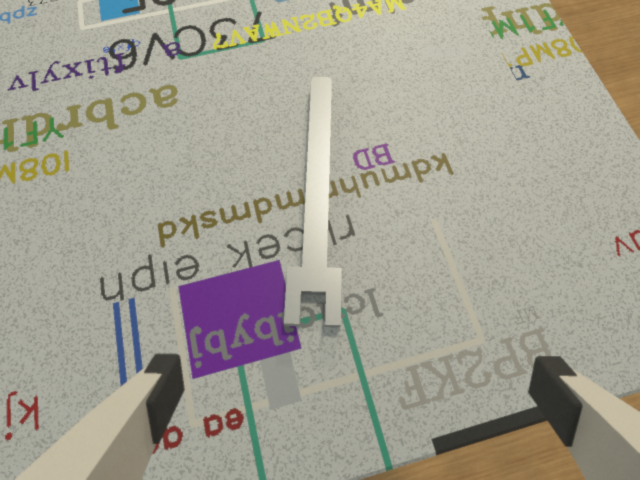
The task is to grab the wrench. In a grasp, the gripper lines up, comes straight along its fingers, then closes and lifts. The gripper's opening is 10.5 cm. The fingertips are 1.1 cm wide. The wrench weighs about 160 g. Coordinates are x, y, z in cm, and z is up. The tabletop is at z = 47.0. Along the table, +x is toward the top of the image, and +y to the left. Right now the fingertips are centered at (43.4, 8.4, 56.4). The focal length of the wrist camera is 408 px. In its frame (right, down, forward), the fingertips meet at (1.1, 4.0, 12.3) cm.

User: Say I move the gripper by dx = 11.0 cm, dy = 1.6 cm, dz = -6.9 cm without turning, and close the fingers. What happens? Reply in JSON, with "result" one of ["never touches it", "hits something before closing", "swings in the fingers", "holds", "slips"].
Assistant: {"result": "never touches it"}
